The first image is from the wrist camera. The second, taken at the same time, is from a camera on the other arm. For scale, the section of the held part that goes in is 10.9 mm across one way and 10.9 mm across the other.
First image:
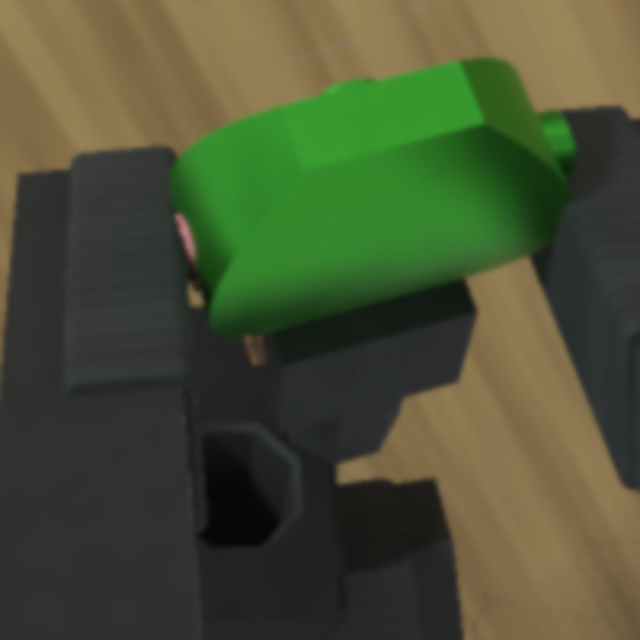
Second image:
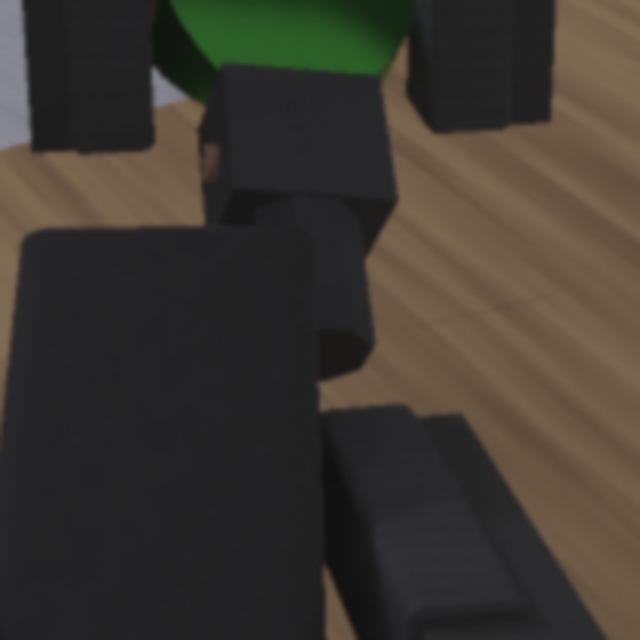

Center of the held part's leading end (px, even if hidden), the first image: (338,406)
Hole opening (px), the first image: (233,485)
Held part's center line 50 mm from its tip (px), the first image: (374,165)
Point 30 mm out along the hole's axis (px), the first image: (263,312)
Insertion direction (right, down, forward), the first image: [-0.09, 0.69, 0.71]
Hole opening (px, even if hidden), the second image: (205,315)
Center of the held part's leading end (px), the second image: (315,356)
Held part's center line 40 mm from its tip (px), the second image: (279,34)
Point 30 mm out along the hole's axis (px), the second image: (210,92)
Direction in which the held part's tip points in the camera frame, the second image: [0.01, 0.83, -0.56]
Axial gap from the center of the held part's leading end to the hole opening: 1.0 mm
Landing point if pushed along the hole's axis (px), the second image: (315,364)
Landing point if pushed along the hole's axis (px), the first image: (337,412)
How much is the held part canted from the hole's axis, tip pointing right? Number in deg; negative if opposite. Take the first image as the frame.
2
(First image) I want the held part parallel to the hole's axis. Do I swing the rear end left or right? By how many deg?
Right, 2 degrees
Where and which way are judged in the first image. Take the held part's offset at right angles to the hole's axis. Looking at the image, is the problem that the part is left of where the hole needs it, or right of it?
It's right of it.
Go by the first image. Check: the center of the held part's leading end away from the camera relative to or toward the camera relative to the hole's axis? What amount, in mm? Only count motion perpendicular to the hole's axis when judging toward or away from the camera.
Away, 9.7 mm
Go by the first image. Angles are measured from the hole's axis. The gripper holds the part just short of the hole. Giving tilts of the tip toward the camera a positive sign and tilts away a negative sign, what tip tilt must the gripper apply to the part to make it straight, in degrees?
+9°
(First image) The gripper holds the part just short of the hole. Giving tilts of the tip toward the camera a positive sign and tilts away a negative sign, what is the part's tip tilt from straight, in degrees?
-9°
